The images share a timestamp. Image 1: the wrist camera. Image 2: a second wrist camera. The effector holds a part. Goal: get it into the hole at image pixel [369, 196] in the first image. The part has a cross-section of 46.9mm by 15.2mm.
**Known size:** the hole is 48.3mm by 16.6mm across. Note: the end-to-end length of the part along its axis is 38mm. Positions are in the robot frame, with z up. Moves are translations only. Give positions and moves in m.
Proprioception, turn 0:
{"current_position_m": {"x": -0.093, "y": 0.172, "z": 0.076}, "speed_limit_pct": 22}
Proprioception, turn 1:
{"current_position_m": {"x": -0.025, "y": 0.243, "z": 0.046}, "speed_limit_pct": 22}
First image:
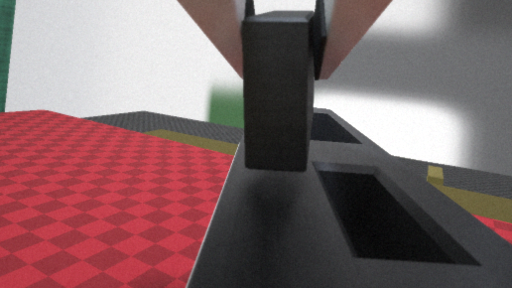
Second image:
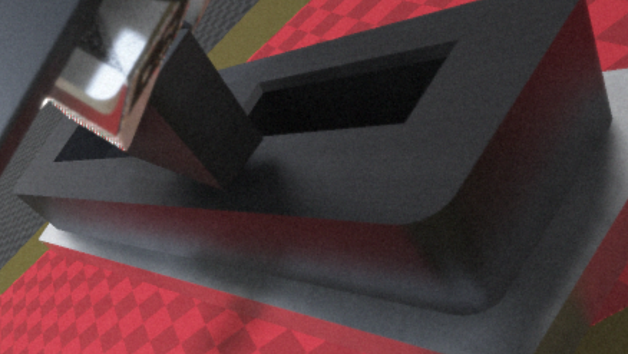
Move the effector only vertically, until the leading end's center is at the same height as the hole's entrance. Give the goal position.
{"x": -0.025, "y": 0.243, "z": 0.039}
